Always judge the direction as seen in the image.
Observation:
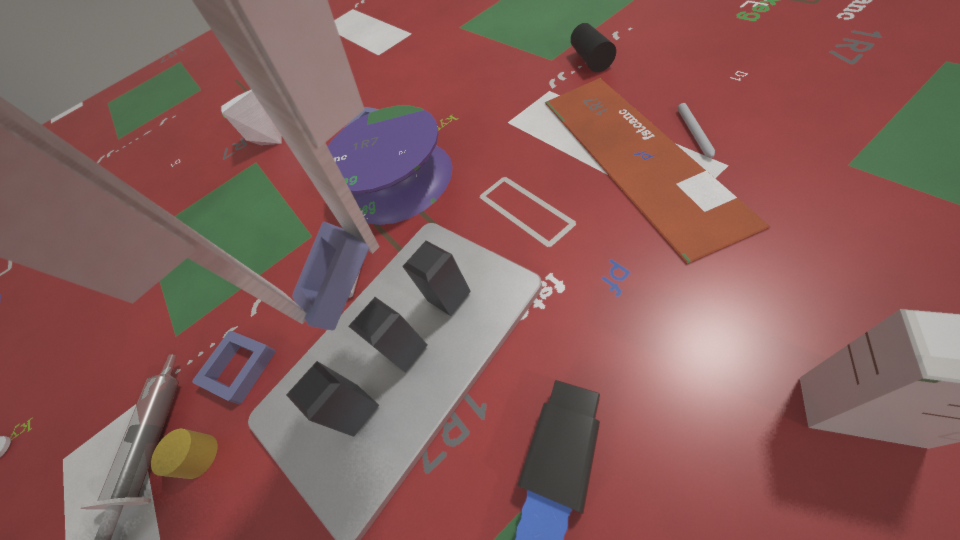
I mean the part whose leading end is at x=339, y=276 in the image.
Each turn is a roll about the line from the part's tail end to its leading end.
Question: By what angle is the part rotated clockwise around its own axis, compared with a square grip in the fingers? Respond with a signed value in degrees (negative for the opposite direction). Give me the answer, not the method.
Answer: 5
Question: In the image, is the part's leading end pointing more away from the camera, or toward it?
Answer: away
